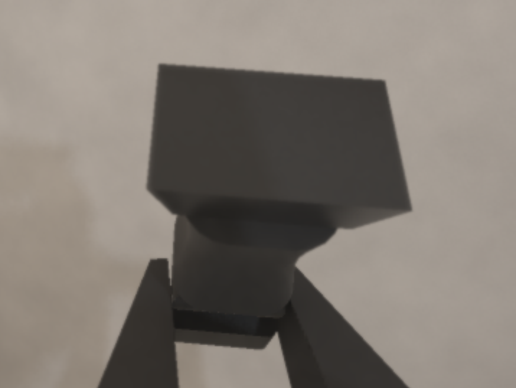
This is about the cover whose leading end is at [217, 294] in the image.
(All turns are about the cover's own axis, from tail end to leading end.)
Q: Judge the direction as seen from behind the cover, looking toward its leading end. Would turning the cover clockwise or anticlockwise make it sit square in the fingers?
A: Anticlockwise

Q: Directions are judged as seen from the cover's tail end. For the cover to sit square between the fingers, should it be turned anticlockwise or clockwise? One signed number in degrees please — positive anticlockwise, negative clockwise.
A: 5

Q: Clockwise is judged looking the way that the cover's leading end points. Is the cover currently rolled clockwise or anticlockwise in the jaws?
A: Clockwise
